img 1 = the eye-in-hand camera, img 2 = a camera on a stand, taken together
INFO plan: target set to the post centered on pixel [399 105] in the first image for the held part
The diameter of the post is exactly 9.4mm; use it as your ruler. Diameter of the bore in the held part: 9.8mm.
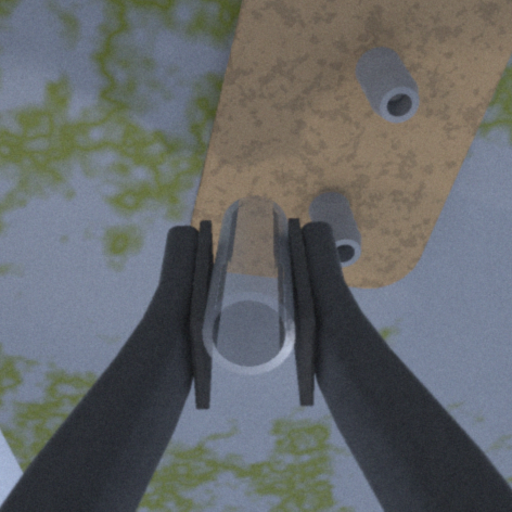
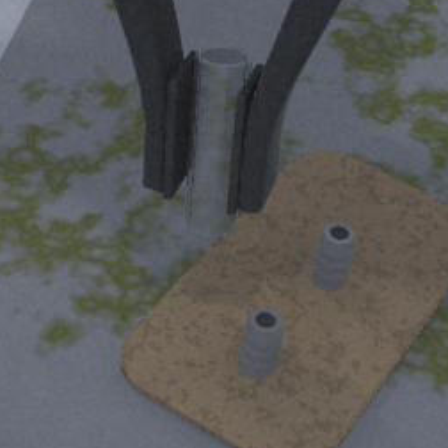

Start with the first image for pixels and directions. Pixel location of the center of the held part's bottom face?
(254, 226)
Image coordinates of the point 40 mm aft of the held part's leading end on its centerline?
(249, 329)
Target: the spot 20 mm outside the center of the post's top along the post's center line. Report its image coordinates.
(432, 161)
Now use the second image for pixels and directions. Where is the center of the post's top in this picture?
(339, 232)
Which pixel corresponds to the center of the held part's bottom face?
(210, 226)
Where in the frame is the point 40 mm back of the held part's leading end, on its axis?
(223, 61)
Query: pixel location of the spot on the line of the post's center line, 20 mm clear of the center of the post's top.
(355, 172)
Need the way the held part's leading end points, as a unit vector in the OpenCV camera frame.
[-0.05, 0.86, 0.51]
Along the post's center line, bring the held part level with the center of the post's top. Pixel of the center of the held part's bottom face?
(206, 251)
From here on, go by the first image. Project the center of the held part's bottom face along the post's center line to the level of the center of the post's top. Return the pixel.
(250, 201)
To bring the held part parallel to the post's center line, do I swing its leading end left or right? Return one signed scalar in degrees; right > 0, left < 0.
-1
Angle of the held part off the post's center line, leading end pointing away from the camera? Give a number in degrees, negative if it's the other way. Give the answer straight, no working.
17
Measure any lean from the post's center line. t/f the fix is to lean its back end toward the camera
false
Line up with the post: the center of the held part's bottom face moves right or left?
Right
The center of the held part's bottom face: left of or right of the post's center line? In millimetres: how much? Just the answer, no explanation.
Left, 32.3 mm
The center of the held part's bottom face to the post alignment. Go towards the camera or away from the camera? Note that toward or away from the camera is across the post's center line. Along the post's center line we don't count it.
Towards
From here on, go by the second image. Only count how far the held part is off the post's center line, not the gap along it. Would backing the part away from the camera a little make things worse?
No
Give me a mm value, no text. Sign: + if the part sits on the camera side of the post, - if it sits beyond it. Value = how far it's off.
14.7
